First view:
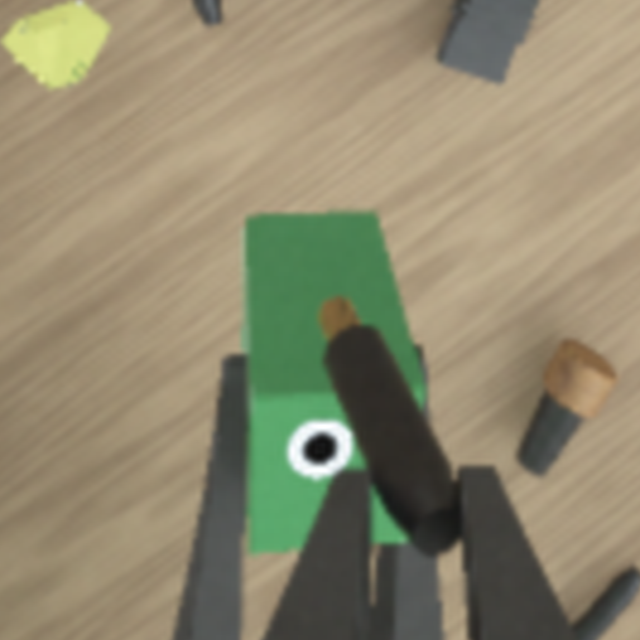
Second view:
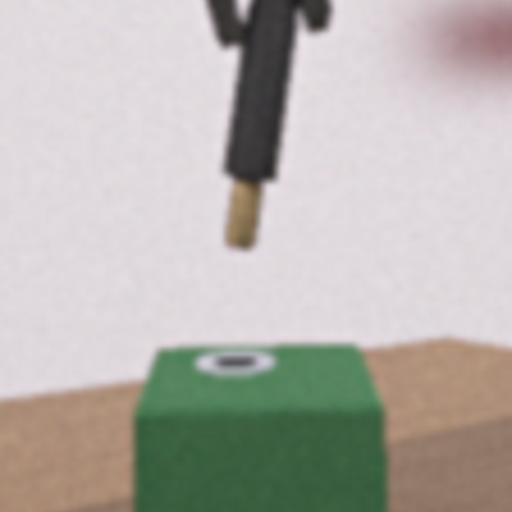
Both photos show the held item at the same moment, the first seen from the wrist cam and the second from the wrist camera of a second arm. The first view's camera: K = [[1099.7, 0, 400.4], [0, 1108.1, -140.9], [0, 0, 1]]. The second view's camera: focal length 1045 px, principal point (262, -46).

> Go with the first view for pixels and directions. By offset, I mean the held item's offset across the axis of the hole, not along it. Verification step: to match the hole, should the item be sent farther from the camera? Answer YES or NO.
YES
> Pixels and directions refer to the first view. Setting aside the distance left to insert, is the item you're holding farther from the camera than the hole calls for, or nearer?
Nearer
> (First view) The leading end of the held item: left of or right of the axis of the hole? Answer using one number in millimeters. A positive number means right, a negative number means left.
5.2
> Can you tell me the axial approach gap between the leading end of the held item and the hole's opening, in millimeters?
9.7
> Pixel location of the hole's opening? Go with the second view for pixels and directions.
(235, 362)
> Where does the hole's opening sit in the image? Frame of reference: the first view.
(320, 448)
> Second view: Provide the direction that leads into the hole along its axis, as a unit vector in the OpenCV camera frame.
[0.02, 0.99, -0.12]
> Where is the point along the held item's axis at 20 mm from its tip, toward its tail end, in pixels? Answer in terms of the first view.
(374, 394)
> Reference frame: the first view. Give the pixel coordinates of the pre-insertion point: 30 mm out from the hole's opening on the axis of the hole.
(339, 603)
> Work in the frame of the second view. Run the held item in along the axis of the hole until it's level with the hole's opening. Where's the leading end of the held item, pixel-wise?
(240, 311)
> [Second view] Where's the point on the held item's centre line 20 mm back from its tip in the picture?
(257, 122)
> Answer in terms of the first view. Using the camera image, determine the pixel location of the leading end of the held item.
(334, 311)
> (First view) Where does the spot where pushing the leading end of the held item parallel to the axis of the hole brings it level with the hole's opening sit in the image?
(328, 275)
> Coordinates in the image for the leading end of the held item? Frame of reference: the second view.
(239, 248)
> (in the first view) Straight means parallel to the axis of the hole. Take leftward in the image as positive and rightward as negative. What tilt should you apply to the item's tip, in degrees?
-9°
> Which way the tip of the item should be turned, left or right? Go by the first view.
It should be turned to the right.
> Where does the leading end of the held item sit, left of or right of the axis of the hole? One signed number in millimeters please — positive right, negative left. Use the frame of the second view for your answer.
0.8
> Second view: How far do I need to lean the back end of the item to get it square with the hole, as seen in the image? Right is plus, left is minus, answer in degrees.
-9°
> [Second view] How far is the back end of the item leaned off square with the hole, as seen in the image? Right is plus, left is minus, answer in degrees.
9°
